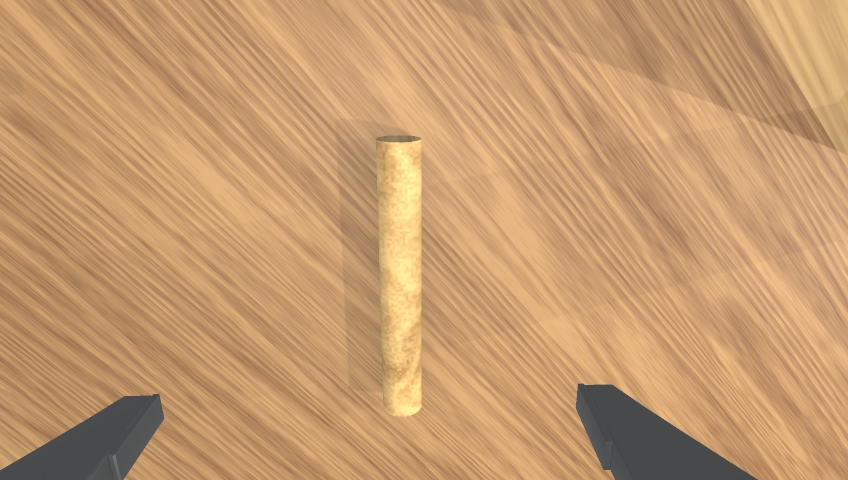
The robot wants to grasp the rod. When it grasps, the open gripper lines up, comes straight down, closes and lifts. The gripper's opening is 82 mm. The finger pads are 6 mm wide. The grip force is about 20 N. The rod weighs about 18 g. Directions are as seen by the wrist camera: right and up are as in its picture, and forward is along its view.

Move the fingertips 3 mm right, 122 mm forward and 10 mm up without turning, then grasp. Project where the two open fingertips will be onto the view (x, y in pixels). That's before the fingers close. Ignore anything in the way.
(307, 295) and (502, 290)

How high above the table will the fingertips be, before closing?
12 mm

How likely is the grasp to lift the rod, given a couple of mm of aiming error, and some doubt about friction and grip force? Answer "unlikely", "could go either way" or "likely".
could go either way

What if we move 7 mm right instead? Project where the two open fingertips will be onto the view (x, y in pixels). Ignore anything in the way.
(197, 405) and (610, 395)
